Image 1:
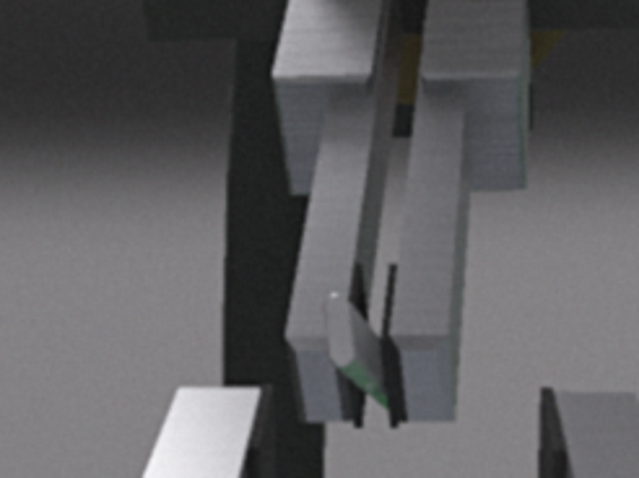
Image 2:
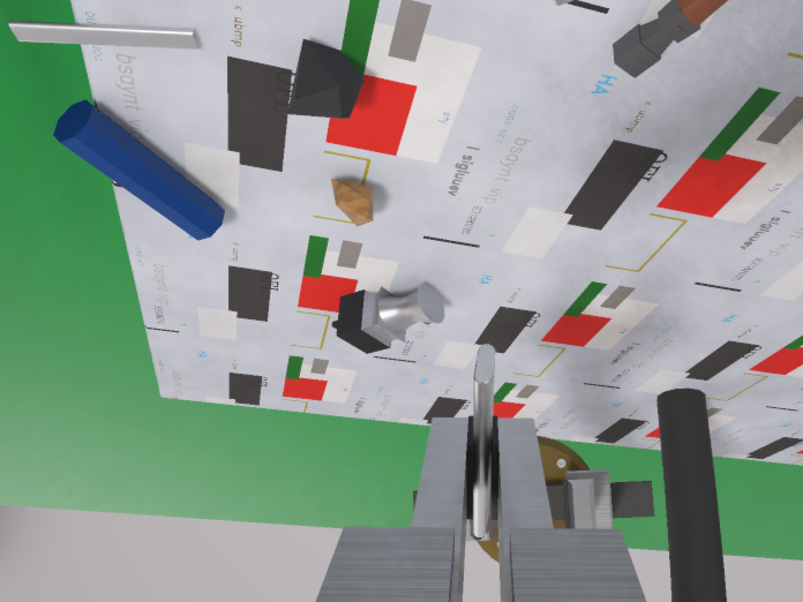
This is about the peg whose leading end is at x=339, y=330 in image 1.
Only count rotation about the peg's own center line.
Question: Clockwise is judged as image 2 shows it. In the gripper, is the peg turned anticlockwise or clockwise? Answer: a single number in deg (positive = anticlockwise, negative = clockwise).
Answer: -7
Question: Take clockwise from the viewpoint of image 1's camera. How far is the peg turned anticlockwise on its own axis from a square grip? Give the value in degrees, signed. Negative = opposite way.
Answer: 7
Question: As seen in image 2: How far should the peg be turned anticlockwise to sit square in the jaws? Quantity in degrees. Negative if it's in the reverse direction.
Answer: 7
